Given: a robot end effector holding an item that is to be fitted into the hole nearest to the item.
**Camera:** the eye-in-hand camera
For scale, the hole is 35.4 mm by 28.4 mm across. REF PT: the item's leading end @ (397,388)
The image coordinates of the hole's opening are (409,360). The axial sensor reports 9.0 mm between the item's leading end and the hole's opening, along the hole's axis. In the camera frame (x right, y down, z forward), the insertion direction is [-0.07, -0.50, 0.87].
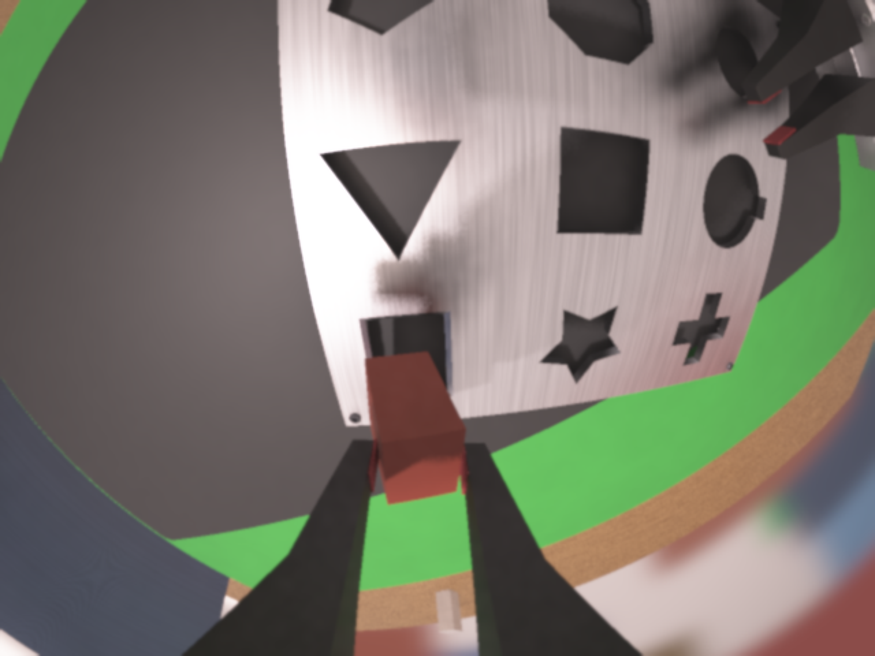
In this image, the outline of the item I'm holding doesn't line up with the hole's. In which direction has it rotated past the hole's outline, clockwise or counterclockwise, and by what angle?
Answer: Clockwise, 5.8°.

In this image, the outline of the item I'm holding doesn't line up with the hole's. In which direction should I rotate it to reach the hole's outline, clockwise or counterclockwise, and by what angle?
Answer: Counterclockwise, 5.8°.
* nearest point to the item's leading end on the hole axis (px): (409,375)
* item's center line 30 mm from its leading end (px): (416,448)

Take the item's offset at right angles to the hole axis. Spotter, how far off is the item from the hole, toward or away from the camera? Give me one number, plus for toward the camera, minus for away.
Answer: -6.2 mm

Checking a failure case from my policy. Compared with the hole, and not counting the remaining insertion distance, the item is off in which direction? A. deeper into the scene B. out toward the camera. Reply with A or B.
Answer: A
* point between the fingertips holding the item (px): (418,450)
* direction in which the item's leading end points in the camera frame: [-0.28, -0.46, 0.84]

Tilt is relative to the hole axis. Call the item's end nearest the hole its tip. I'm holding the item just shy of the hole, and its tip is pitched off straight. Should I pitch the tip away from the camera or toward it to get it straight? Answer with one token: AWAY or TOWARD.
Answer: TOWARD

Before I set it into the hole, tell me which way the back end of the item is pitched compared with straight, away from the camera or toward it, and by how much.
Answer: Toward the camera by 1.6°
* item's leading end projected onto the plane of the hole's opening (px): (397,373)

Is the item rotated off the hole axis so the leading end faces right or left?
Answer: left

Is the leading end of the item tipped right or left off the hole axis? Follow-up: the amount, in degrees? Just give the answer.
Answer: left, 12.0°
